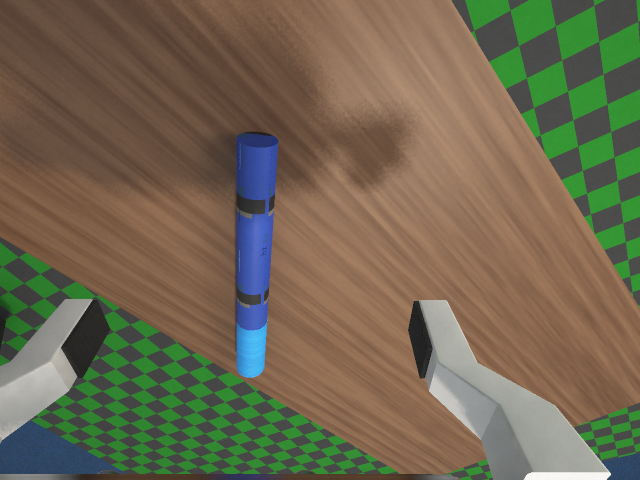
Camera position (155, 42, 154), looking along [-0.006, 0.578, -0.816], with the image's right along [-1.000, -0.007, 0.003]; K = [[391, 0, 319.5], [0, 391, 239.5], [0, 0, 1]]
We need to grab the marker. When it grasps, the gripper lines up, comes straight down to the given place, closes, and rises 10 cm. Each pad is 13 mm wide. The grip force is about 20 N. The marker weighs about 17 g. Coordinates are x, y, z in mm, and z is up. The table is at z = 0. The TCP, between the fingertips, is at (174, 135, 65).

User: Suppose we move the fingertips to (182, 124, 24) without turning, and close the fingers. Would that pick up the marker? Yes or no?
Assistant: No
